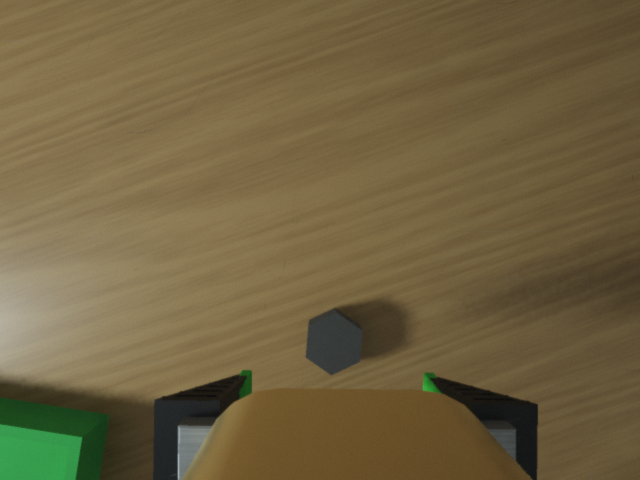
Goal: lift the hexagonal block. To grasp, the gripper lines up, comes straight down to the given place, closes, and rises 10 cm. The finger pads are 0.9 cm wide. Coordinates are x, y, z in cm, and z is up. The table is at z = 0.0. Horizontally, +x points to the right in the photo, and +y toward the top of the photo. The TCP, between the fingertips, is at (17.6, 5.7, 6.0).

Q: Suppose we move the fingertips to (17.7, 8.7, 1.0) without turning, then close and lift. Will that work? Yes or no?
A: No

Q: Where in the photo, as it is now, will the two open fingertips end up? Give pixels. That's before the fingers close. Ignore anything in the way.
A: (269, 301) and (398, 303)
